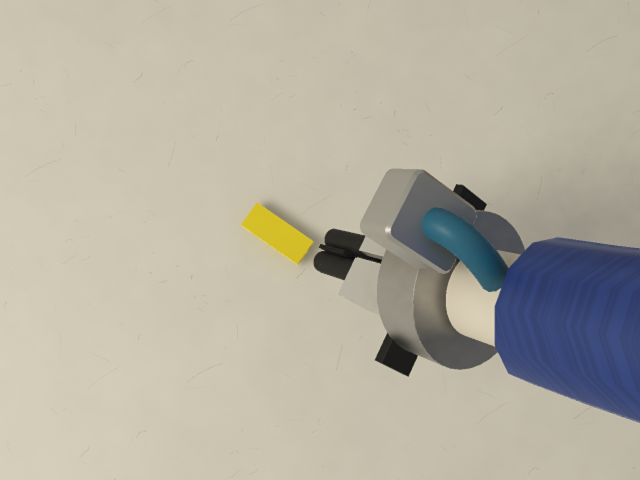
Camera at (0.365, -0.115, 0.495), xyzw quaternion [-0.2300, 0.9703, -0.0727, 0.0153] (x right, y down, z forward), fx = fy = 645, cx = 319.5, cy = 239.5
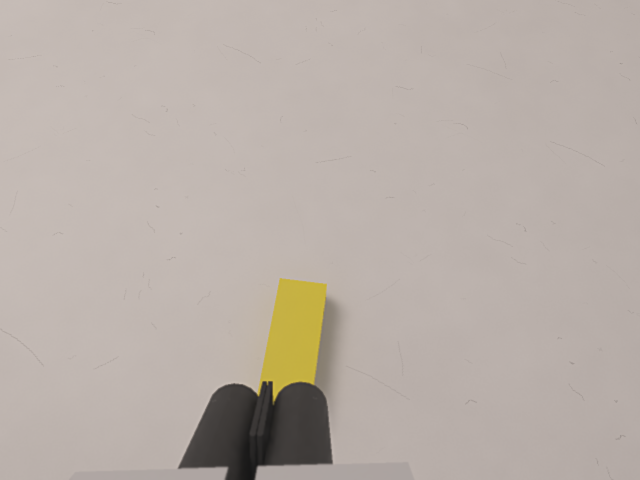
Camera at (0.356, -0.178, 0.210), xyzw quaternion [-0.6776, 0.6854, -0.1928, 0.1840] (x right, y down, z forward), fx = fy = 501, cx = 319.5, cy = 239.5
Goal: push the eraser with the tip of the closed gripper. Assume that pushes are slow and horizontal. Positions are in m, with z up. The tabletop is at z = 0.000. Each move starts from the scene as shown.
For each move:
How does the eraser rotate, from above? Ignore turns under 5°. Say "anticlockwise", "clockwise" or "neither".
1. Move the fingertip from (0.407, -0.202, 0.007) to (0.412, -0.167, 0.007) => clockwise
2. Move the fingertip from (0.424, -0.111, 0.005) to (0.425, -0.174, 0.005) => anticlockwise
